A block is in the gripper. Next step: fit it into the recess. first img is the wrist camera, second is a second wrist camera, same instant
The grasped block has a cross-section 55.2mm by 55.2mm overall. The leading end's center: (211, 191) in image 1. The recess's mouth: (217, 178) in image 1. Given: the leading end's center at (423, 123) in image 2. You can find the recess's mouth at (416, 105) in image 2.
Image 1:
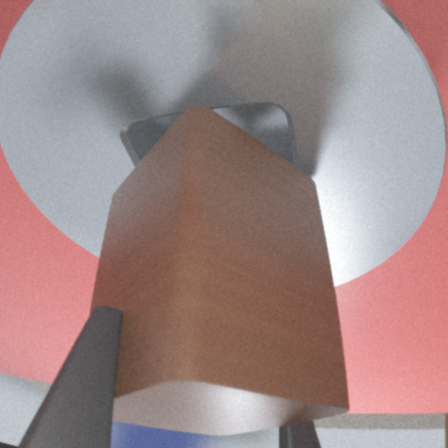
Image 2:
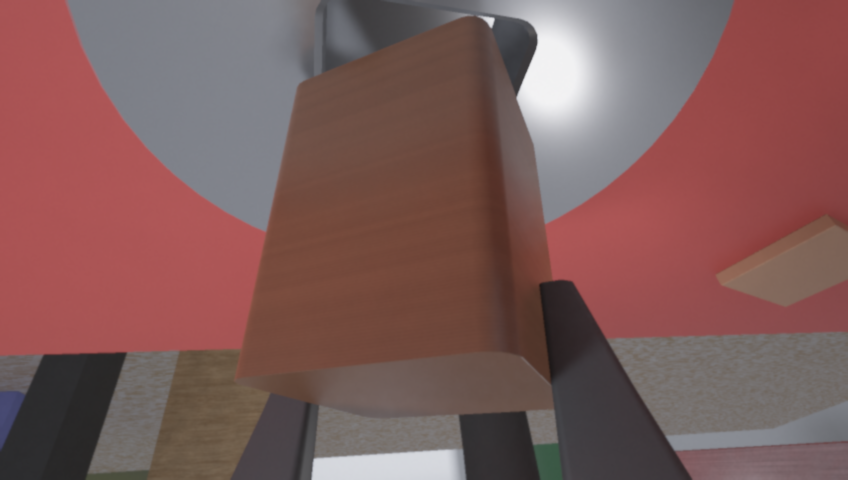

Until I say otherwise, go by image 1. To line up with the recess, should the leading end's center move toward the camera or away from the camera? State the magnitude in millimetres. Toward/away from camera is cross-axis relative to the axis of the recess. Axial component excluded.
Away, 1.4 mm
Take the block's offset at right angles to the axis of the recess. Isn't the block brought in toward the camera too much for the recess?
Yes
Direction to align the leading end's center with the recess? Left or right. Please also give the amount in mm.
Right, 0.7 mm
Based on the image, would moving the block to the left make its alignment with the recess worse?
Yes
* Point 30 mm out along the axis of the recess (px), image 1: (201, 240)
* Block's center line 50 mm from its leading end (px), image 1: (209, 322)
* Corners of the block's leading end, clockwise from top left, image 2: (287, 86), (483, 7), (537, 155), (386, 194)
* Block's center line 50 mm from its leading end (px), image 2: (421, 278)
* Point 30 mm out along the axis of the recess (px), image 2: (424, 174)
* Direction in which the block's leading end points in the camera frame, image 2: [0.01, -0.87, 0.49]
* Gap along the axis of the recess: 8.8 mm
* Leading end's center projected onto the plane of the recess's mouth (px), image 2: (421, 105)
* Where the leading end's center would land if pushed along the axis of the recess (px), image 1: (216, 174)
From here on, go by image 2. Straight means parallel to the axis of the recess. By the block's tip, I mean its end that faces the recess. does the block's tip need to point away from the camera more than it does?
yes
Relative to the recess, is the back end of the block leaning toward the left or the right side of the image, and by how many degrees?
Toward the left side, 6 degrees
